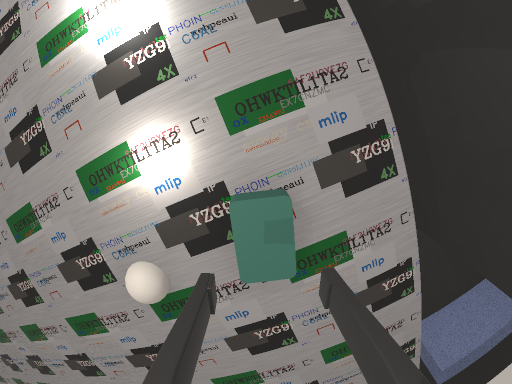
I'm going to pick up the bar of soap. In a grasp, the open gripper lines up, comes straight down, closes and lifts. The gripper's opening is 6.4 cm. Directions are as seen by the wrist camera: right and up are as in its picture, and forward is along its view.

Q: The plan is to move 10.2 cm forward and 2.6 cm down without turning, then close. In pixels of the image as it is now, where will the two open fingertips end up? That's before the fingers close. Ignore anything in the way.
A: (232, 275) and (295, 272)

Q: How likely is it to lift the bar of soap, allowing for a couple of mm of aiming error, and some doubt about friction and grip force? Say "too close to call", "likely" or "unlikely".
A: likely
